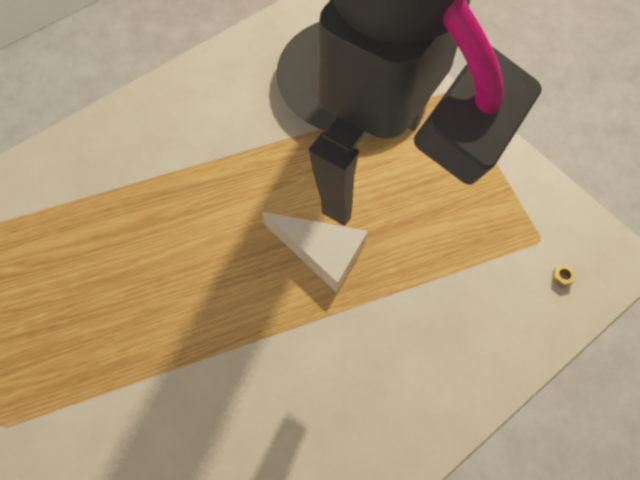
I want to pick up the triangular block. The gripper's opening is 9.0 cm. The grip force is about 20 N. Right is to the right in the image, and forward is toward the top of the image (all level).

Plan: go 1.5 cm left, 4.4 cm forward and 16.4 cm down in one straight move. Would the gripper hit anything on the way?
No.
